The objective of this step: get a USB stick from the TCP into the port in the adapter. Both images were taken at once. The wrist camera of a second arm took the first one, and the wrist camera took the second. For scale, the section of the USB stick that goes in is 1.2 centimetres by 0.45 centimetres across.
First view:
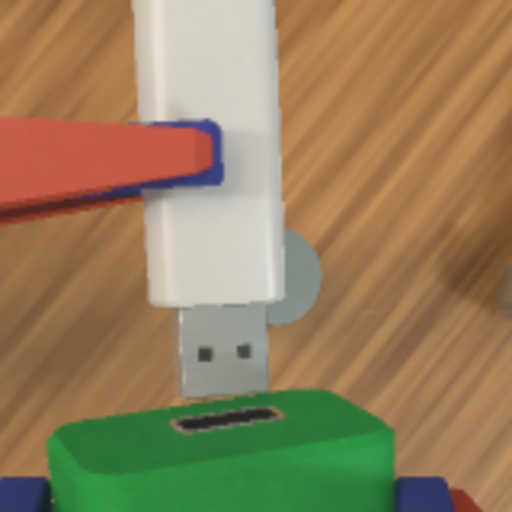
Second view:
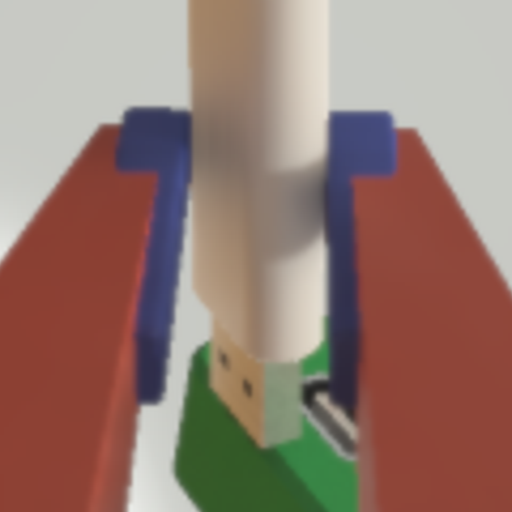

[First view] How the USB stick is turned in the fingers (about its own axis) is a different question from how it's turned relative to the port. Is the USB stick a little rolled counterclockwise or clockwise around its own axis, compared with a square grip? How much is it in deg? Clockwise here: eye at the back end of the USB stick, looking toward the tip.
28.3° counterclockwise
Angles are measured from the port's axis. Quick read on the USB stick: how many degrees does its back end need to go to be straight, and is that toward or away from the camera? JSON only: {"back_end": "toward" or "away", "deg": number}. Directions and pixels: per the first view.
{"back_end": "toward", "deg": 8.7}
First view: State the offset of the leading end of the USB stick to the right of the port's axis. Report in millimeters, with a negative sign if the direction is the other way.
-0.4
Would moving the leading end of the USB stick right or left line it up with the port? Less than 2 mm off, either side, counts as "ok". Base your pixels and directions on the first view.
ok
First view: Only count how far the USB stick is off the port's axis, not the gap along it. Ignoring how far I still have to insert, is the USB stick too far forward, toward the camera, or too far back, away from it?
It's too far back.
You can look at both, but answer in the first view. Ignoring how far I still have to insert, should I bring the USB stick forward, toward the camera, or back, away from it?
I should bring it forward.
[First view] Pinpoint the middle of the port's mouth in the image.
(227, 419)
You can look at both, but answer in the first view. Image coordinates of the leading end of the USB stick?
(222, 394)
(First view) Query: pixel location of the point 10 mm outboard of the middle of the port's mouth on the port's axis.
(222, 341)
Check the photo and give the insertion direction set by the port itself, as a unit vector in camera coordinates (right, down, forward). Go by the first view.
[0.05, 0.93, 0.37]
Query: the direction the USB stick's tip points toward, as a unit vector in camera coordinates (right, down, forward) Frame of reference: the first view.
[0.04, 0.97, 0.22]
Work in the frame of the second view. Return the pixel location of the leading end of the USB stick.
(254, 412)
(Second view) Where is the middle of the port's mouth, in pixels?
(337, 416)
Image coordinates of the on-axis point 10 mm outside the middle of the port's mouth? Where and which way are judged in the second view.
(354, 338)
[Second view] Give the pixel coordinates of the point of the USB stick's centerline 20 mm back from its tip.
(255, 248)
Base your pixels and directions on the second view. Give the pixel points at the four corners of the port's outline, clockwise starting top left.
(287, 386), (326, 377), (389, 447), (348, 457)
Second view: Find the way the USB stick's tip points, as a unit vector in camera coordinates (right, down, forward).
[-0.01, 0.87, 0.49]
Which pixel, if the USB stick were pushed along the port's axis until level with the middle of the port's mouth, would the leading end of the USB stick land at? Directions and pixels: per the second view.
(253, 417)
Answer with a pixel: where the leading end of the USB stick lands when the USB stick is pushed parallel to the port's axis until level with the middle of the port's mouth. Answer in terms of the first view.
(222, 399)
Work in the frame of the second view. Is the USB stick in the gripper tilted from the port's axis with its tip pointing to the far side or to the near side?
Far side
